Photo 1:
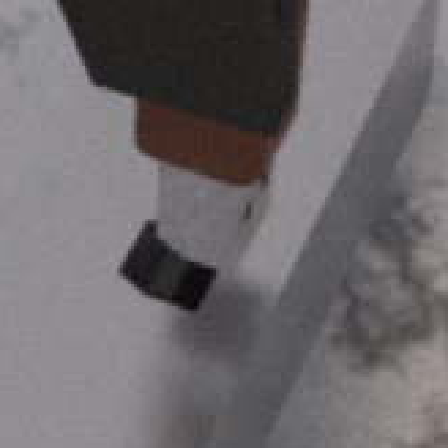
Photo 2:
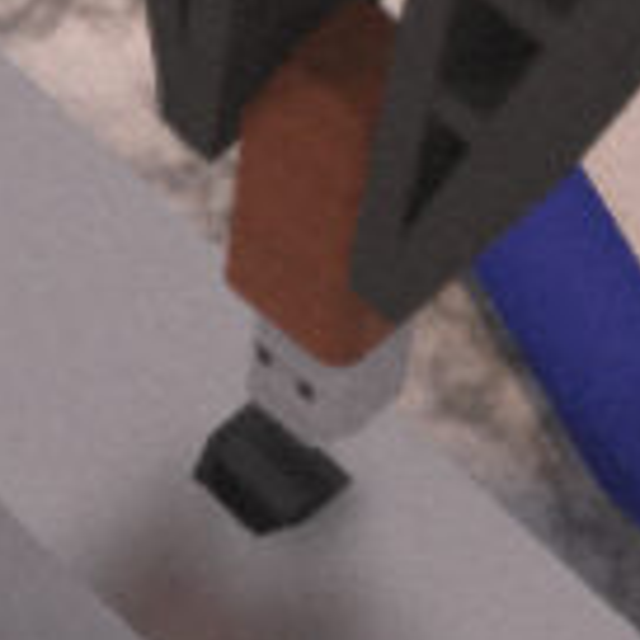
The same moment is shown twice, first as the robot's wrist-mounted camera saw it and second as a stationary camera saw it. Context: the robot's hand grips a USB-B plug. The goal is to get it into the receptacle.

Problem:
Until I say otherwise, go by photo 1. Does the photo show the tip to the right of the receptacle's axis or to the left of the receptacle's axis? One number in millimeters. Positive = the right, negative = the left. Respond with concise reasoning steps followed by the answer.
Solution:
Tip at (211, 227), receptacle at (174, 259)
Gap along the axis ≈ 6.5 mm
Pushed straight in, it lands at (213, 272)
Its miss has a component of 38.2 px to the right
Scale that way ≈ 11.88 px/mm
Offset = 38.2 / 11.88 = 3.2 mm
Answer: 3.2

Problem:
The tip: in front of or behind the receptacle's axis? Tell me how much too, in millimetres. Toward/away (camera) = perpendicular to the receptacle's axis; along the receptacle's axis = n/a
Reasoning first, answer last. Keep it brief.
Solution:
Photo 1: tip at (211, 227), receptacle at (174, 259)
Photo 2: tip at (316, 390), receptacle at (265, 471)
Let g be the gap along the axis, d the offset away from photo 1's camera, and s the offset to the right in photo 1
s ≈ 3.2 mm
In photo 1 it looks 2.4 mm out along the axis: 0.57 g + 0.82 d - 0.01 s = 2.4
In photo 2 it looks 1.8 mm across the axis (right is positive): -1.0 d + 0.08 s = 1.8
Solving: g = 6.5 mm, d = -1.5 mm
Answer: 1.5 mm in front

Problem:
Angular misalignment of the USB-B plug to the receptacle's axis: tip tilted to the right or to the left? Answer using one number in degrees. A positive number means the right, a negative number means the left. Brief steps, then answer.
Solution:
Tip at (211, 227)
10 mm back along its center line: (215, 146)
If it were straight, that would be at (208, 153)
The difference has a component of 8.3 px to the right
At about 12.76 px/mm, that's 8.3 / 12.76 = 0.7 mm
Its back end leans asin(0.7 / 10) = 4° that way, so its tip points to the left
Answer: -4
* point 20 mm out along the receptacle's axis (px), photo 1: (164, 112)
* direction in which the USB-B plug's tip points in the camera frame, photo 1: [-0.09, 0.67, 0.73]
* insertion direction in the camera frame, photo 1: [-0.03, 0.62, 0.79]
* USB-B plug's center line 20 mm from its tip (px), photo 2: (345, 205)
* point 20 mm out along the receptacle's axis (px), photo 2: (306, 318)
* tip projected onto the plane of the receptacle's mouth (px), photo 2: (303, 438)
